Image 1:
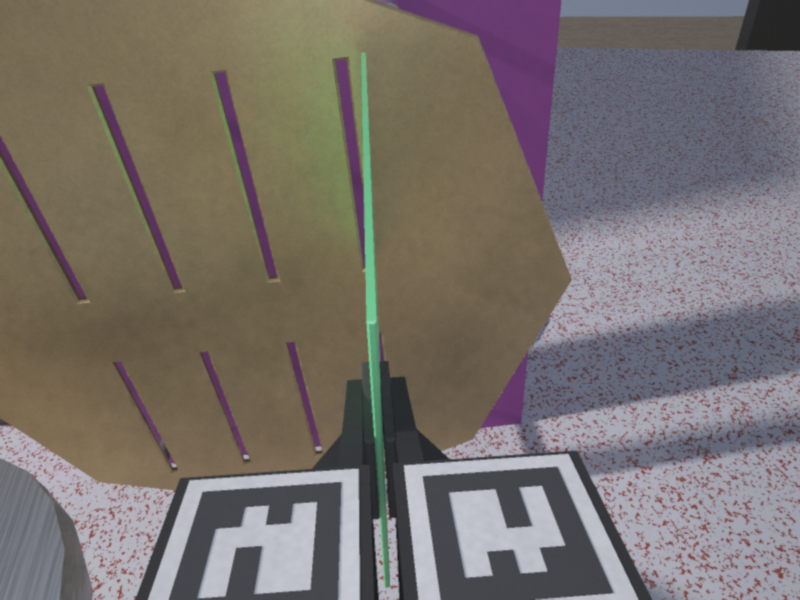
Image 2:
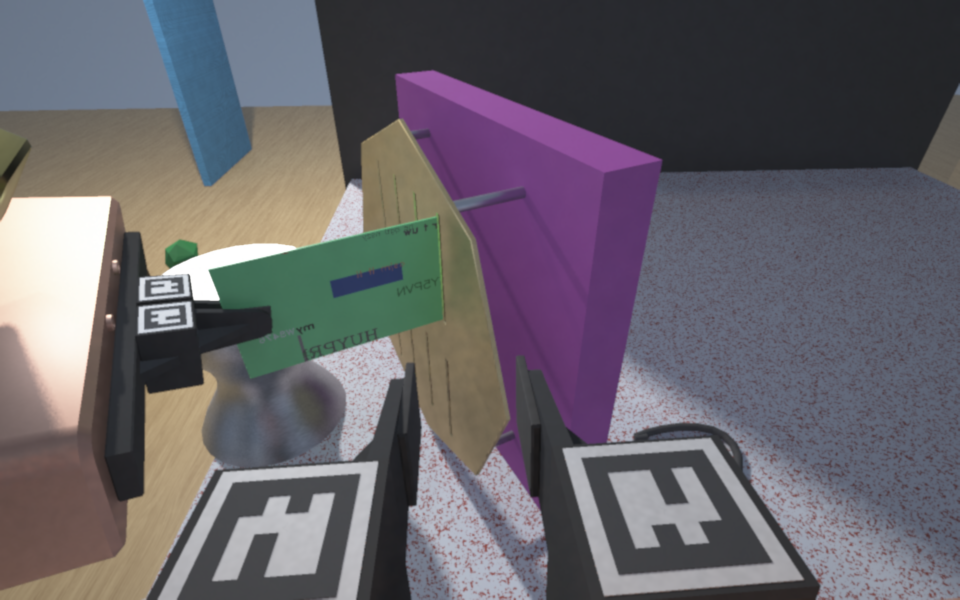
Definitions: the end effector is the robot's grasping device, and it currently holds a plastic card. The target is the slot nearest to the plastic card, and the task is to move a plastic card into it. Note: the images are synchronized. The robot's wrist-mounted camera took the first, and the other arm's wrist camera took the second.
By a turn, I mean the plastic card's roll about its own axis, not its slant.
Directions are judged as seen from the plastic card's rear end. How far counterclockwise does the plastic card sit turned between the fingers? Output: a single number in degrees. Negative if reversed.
0
